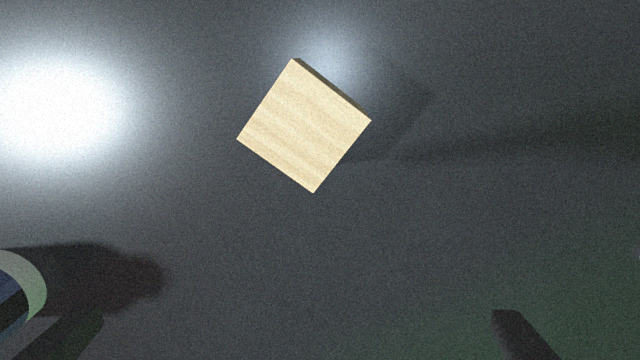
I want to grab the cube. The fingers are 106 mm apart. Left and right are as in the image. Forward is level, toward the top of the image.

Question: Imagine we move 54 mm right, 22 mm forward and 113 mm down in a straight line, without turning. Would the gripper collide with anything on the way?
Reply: Yes.
